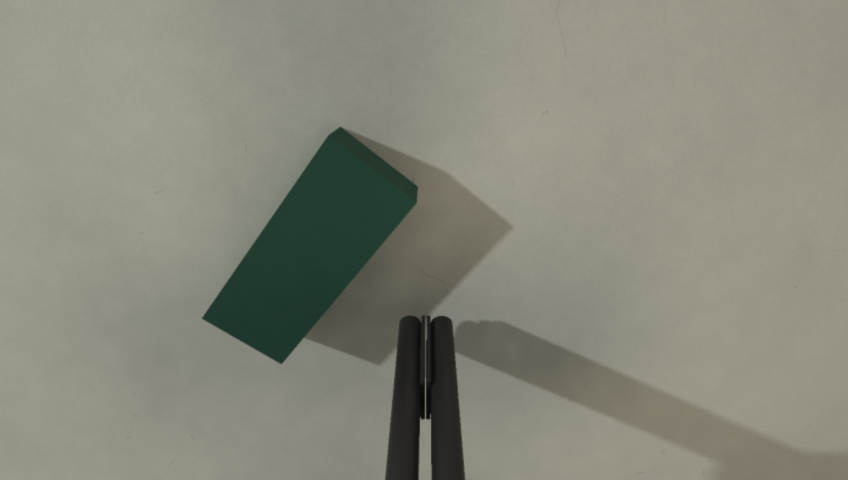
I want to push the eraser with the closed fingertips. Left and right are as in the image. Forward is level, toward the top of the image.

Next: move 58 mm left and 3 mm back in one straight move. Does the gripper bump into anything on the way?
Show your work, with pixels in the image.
Path of the gripper's tip: [425, 333] to [200, 341]
Height above the table: 7 mm to 7 mm
After 22 mm, a finger hits the eraser at [311, 322].
Answer: Yes
